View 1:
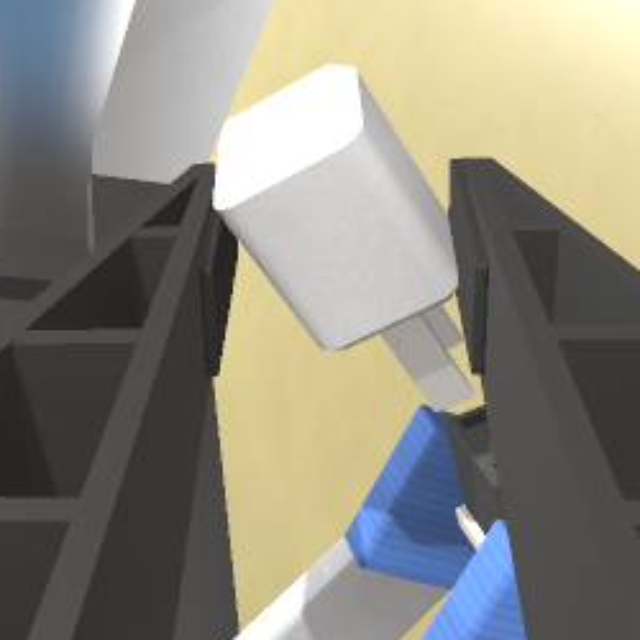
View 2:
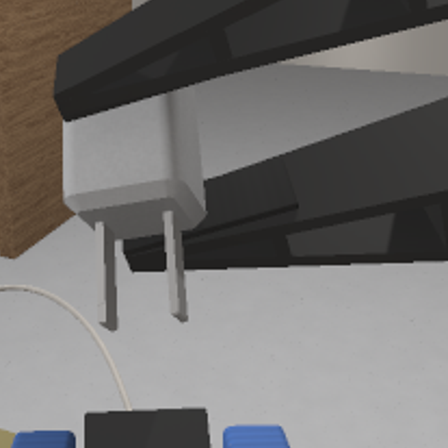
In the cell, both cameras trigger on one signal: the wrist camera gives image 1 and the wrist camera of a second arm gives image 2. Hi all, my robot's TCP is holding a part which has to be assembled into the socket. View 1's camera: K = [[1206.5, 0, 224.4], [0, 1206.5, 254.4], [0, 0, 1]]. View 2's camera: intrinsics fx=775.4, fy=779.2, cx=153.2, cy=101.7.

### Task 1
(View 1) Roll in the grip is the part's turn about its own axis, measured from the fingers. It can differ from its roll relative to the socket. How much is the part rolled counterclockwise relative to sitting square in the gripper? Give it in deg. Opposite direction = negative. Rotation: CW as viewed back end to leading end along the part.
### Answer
2

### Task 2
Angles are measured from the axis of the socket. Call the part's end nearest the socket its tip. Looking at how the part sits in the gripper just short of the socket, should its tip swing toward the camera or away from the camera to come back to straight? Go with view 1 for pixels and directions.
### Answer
Its tip should swing 4° toward the camera.

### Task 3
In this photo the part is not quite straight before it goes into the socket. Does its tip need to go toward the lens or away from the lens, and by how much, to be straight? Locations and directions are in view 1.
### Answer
Toward the lens, 4°

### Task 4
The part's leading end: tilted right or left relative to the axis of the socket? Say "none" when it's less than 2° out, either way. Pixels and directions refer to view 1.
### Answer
Right

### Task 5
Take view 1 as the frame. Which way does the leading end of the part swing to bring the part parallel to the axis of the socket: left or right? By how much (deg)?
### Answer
Left, 16°

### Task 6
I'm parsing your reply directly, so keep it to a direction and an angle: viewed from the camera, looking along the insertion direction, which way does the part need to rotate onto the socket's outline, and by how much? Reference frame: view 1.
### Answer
counterclockwise 18°

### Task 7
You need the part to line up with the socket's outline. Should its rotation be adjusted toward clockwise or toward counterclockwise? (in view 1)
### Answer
It should be adjusted toward counterclockwise.

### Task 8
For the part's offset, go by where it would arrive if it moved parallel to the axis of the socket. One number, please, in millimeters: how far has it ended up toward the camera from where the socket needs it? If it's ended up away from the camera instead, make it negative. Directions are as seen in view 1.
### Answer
+1.8 mm

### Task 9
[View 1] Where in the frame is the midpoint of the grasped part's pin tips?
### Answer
(450, 374)

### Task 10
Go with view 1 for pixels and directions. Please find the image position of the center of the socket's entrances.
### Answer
(500, 437)

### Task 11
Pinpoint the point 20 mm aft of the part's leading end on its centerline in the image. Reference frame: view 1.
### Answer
(385, 280)

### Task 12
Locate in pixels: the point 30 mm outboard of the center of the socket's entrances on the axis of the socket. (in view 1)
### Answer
(462, 275)

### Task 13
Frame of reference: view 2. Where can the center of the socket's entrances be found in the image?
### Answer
(145, 424)

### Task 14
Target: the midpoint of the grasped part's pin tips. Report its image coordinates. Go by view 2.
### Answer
(143, 323)

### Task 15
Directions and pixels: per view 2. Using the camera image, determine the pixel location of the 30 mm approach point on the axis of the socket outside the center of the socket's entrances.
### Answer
(137, 265)

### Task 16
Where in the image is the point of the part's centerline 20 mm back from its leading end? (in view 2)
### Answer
(137, 212)

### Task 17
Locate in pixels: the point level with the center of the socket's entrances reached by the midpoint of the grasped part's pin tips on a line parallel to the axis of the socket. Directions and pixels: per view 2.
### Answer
(147, 409)

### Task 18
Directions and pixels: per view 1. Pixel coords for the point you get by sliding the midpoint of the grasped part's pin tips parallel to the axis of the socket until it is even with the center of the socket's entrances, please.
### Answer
(469, 451)

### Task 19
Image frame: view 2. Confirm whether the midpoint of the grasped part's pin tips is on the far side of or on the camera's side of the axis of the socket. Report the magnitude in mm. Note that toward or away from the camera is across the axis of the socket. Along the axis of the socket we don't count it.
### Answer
Camera's side, 5.4 mm

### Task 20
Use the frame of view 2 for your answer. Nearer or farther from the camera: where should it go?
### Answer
farther
